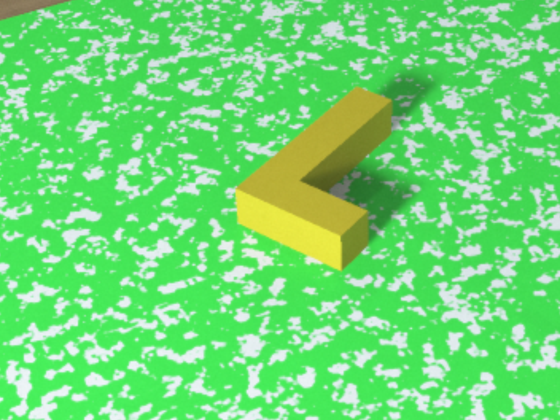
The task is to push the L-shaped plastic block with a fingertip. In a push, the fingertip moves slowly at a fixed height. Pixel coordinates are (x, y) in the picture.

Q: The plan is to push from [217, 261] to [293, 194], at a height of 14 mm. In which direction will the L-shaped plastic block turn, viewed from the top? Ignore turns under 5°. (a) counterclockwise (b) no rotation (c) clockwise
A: b
